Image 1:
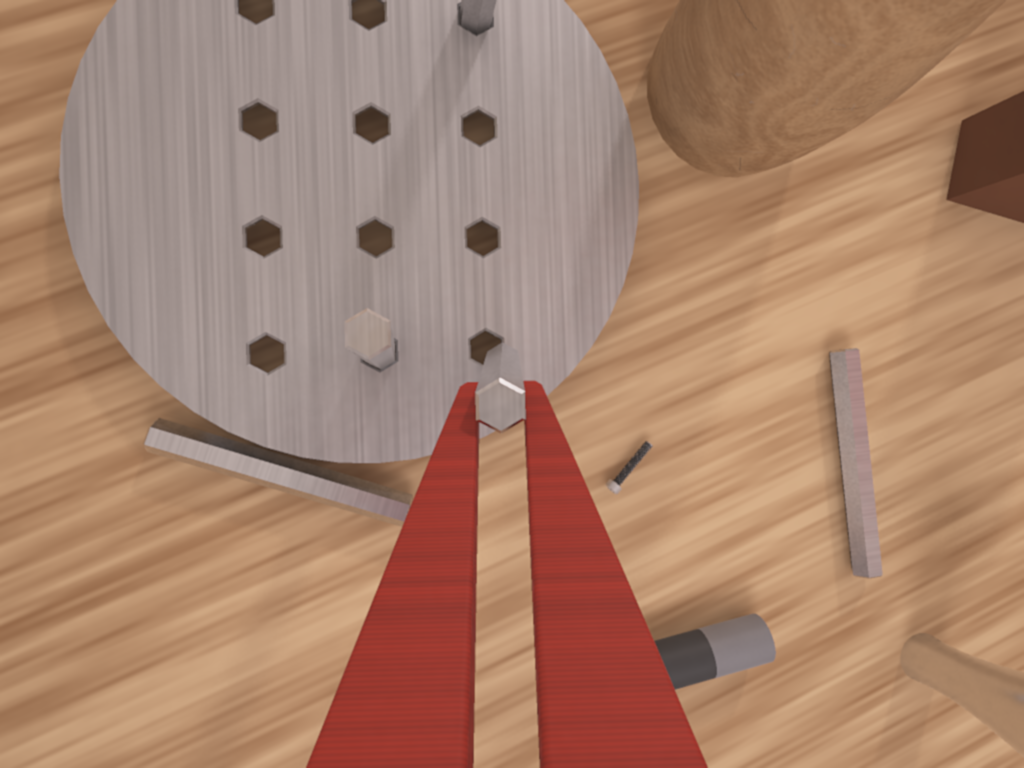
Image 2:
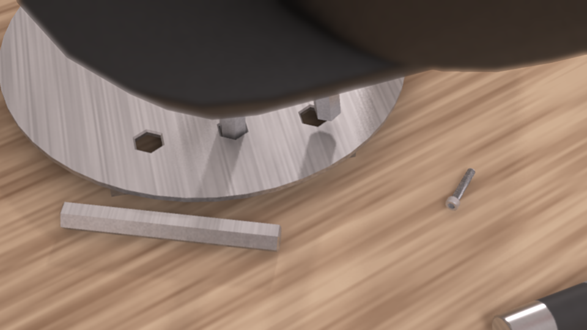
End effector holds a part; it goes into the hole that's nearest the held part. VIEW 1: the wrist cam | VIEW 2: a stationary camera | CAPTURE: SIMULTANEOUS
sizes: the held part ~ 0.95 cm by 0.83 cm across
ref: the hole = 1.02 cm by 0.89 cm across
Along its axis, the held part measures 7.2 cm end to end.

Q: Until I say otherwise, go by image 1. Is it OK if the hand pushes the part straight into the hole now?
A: Not yet. Swing the part's rear end 9° right and 9° up in the image, pivoting on its tip. Shift the part 4.0 mm left and 3.3 mm up in the image. Then guide it straight in.
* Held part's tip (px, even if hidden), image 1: [503, 359]
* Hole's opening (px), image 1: [486, 348]
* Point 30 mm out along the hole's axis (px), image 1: [502, 341]
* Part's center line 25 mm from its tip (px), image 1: [502, 371]
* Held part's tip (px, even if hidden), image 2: [327, 111]
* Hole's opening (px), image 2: [313, 115]
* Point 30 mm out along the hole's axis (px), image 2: [318, 51]
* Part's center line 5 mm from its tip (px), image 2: [326, 103]
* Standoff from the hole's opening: 4.5 mm
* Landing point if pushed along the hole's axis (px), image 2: [326, 120]
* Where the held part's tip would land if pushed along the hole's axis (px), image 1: [500, 360]
